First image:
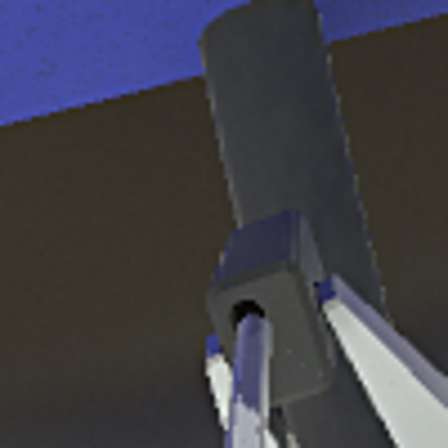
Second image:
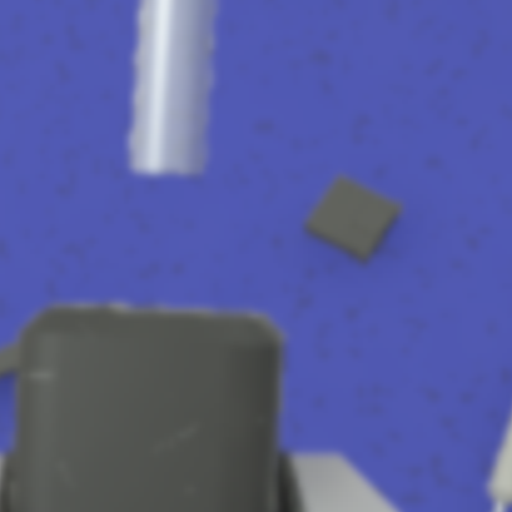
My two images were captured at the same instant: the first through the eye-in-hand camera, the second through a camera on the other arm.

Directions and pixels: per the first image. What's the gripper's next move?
Tilt the held straw's back end 3° toward the top of the picture, pivoting on its tip. Shift the held straw 2.3 mm to the left. Then guide it straight in.
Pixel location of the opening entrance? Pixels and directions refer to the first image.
(246, 317)
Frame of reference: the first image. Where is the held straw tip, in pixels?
(254, 331)
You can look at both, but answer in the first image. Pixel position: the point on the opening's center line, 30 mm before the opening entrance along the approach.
(238, 352)
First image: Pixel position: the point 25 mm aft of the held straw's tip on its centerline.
(251, 368)
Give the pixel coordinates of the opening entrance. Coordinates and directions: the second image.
(137, 306)
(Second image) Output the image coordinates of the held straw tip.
(167, 172)
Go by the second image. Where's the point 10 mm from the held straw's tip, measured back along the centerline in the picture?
(174, 68)
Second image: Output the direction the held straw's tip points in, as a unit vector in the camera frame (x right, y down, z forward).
[-0.06, 0.99, 0.13]
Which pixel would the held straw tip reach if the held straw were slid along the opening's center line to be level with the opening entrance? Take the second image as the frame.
(159, 307)
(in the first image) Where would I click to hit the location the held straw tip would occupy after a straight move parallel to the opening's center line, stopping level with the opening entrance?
(257, 316)
